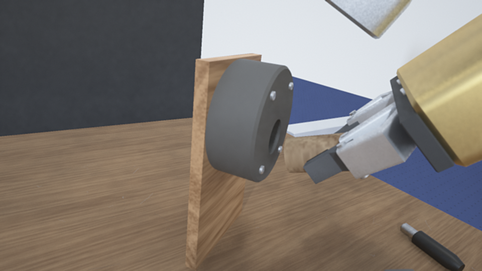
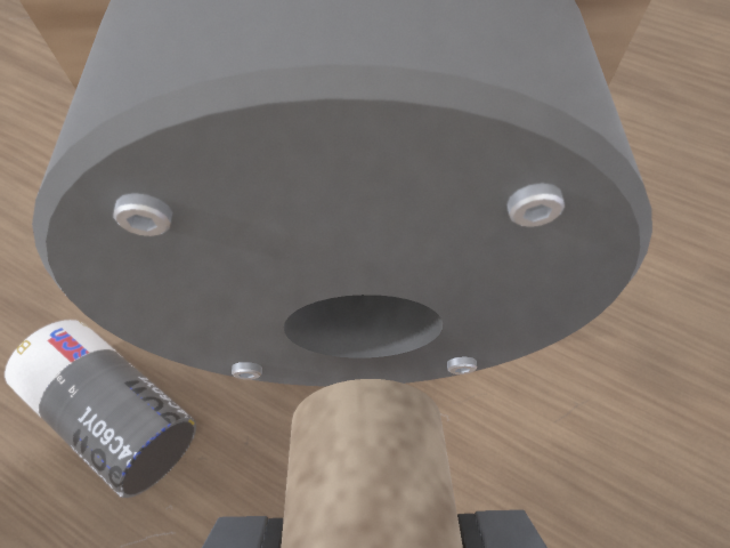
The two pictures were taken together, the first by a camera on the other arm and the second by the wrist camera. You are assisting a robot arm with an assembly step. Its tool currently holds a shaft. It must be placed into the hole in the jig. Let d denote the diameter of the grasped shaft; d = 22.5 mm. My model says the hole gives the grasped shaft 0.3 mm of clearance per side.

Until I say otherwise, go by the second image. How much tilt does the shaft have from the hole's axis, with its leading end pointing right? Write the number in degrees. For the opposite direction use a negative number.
-1

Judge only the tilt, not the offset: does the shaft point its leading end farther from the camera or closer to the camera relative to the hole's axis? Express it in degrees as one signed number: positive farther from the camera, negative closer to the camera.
19

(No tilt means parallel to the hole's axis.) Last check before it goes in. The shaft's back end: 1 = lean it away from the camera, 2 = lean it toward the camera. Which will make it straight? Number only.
1

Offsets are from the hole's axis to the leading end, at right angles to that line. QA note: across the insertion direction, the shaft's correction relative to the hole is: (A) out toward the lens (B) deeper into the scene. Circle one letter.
A

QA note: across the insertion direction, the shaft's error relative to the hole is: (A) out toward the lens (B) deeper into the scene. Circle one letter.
B

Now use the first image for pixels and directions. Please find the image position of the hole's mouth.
(274, 136)

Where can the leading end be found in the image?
(289, 155)

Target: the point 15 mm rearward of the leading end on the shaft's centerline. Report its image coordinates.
(313, 153)

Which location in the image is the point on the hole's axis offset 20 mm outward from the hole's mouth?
(306, 144)

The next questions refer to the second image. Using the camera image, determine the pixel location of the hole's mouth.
(363, 330)

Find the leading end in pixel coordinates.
(366, 424)

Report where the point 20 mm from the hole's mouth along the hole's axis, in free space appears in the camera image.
(366, 477)

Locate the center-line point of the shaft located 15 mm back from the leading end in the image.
(370, 526)

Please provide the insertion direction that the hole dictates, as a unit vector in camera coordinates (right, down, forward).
[-0.02, -0.87, 0.49]

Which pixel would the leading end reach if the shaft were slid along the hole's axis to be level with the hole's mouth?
(365, 354)

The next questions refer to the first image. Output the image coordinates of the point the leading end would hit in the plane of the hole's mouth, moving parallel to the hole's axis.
(272, 150)

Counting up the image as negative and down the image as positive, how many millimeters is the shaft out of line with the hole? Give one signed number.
+8.9 mm

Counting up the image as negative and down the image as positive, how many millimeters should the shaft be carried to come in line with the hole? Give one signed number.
-8.9 mm

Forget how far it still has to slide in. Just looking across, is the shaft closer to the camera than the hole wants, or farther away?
farther away

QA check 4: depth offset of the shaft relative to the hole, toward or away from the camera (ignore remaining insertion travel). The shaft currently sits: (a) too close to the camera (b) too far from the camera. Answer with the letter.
b
